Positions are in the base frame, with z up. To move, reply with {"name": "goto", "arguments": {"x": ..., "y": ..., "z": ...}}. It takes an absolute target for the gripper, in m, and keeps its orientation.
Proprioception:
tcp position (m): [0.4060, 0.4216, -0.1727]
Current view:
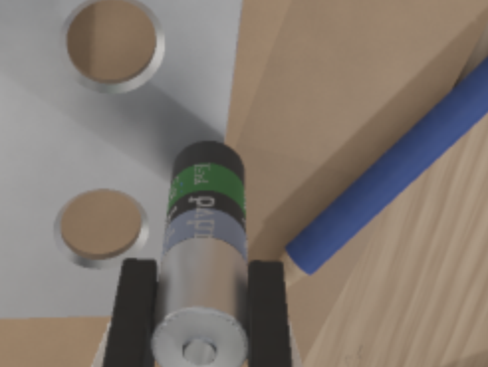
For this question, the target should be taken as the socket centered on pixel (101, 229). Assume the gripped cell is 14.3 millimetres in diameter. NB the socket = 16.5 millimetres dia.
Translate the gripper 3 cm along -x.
{"name": "goto", "arguments": {"x": 0.3760, "y": 0.4216, "z": -0.1727}}

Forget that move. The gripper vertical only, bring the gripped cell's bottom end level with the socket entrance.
{"name": "goto", "arguments": {"x": 0.4060, "y": 0.4216, "z": -0.1741}}
